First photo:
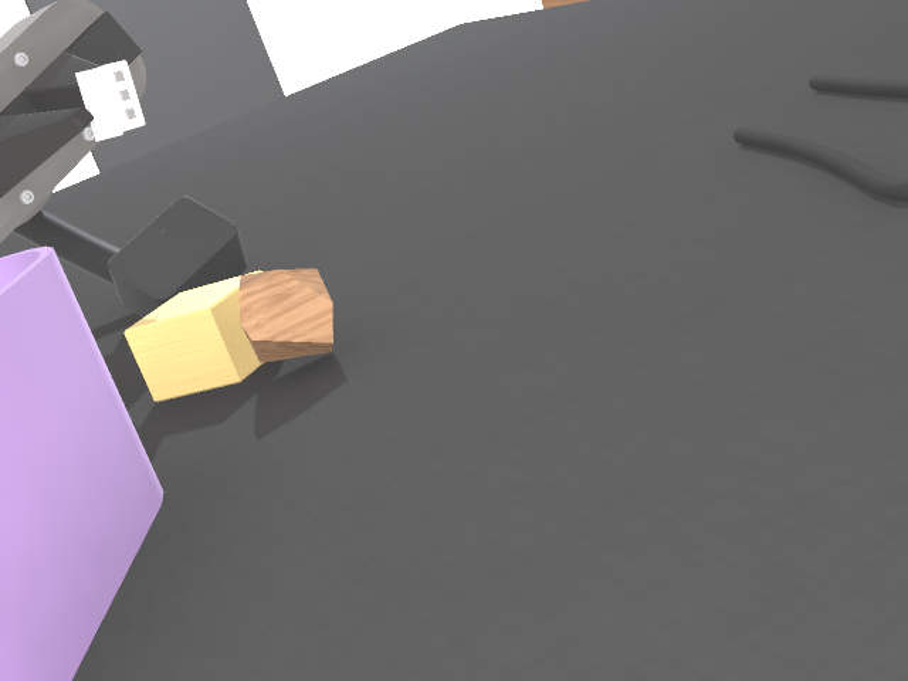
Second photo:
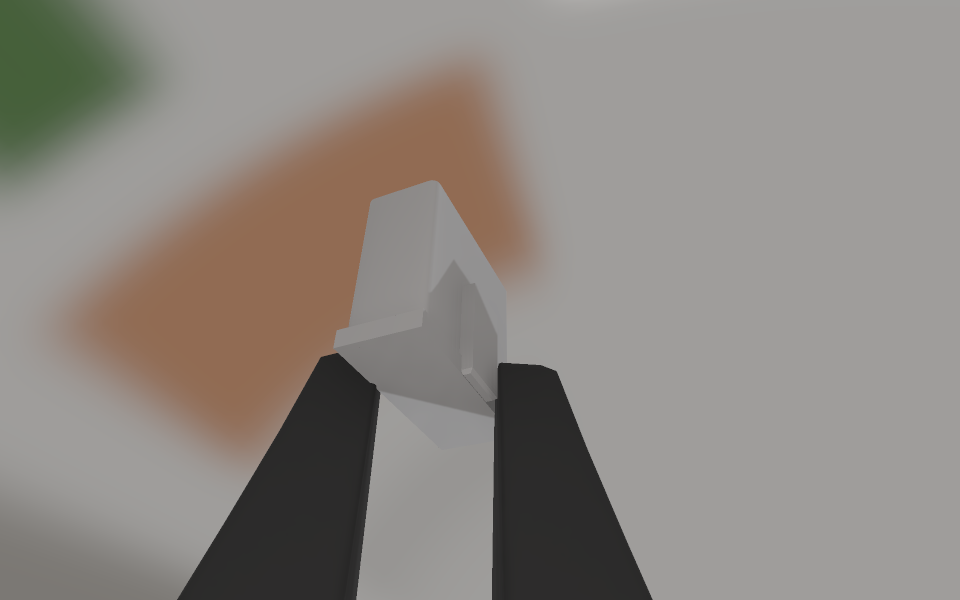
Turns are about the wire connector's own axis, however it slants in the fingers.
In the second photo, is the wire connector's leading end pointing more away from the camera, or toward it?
Away

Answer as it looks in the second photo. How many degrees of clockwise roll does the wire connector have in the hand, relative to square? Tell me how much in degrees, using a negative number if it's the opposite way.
-28

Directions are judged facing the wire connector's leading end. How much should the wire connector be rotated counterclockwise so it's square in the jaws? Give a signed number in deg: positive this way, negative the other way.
28

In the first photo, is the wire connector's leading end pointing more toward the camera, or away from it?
Toward
